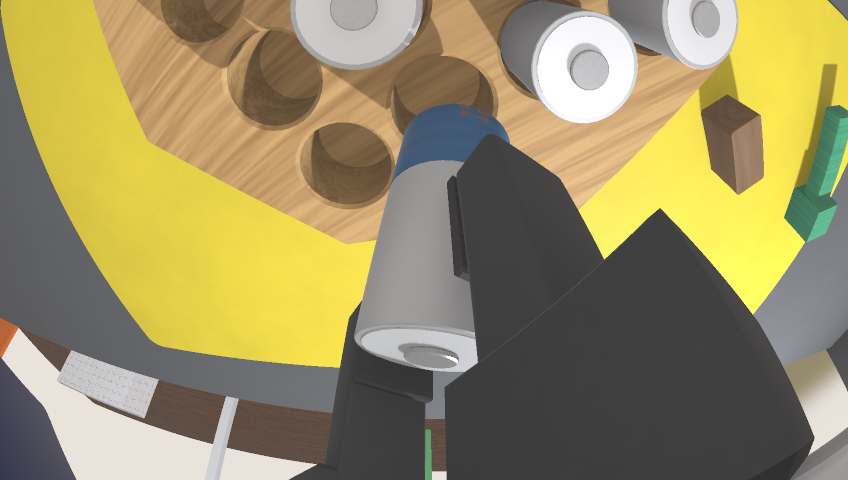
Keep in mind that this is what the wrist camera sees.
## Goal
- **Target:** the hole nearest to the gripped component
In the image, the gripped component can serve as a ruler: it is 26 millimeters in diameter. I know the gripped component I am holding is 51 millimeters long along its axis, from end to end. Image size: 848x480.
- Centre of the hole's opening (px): (442, 107)
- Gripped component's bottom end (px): (456, 147)
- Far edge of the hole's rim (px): (452, 152)
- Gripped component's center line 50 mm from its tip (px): (431, 354)
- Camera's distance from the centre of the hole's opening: 10.1 cm
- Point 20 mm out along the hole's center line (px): (448, 135)
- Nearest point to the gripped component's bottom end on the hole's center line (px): (446, 129)
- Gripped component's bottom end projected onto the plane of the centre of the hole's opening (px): (451, 122)
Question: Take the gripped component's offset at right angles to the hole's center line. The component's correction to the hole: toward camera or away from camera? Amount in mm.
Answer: Toward camera, 5.0 mm.
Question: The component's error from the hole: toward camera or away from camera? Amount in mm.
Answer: Away from camera, 5.0 mm.
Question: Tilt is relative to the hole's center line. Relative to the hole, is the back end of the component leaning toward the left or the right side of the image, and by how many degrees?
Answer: Toward the left side, 12 degrees
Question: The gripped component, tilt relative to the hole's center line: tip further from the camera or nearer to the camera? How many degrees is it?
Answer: Nearer, 14 deg
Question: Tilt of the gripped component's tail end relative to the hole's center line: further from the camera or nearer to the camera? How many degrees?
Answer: Further, 14 deg
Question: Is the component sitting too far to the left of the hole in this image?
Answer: No
